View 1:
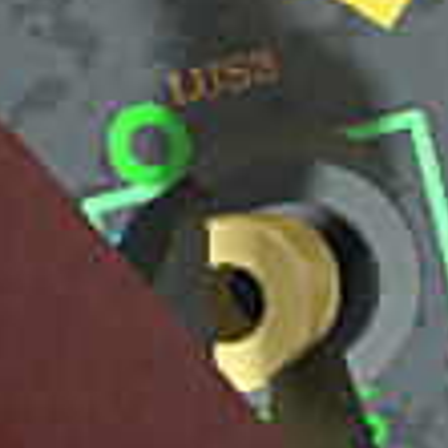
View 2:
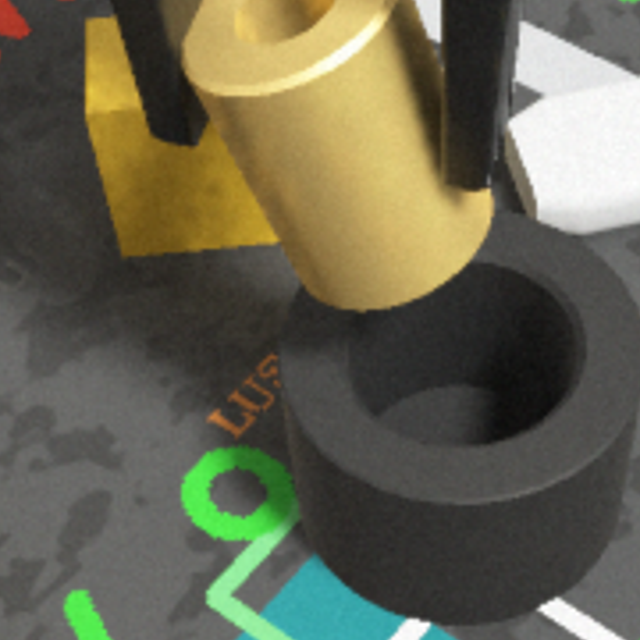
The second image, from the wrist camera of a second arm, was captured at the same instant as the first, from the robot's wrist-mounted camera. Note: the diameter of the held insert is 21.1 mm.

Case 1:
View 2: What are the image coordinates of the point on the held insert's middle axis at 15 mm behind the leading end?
(339, 120)

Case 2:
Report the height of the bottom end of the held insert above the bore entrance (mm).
17.0

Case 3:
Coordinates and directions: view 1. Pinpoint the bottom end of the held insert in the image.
(264, 287)

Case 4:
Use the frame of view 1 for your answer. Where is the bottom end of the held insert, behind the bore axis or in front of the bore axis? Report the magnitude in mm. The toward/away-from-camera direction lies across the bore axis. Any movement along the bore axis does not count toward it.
6.1 mm in front

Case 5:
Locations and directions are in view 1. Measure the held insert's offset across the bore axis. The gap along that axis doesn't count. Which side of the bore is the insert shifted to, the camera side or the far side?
The camera side, 6.1 mm.

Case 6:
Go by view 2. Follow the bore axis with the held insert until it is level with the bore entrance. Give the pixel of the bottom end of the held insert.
(396, 333)

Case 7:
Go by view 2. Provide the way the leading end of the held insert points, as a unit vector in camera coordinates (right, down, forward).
[0.36, 0.55, 0.75]

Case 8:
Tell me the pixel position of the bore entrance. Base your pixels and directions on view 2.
(460, 344)

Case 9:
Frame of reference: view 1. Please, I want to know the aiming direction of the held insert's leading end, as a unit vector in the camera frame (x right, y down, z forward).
[0.11, 0.08, 0.99]

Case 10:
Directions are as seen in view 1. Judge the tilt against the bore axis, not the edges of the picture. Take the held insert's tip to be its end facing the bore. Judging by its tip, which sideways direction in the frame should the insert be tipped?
Left

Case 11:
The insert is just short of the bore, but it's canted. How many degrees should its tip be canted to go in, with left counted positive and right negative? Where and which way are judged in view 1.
+9°

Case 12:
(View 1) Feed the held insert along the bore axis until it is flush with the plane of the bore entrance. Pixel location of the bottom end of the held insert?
(261, 251)

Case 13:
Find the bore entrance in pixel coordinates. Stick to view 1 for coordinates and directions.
(291, 286)

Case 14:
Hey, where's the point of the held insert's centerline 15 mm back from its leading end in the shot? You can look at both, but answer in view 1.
(245, 295)

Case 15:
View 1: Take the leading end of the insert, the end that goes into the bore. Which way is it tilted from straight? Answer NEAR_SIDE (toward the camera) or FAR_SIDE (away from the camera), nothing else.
FAR_SIDE

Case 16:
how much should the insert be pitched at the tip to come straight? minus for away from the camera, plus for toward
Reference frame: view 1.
+16°

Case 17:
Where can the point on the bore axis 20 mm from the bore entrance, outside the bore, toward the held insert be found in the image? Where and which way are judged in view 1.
(298, 332)

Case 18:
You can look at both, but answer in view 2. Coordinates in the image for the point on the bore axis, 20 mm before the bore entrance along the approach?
(462, 221)

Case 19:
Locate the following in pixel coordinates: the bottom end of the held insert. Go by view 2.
(392, 230)

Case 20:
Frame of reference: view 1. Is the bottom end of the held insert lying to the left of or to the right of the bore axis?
Left

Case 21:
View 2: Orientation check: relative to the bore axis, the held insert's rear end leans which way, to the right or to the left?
Left

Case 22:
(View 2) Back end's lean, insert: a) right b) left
b
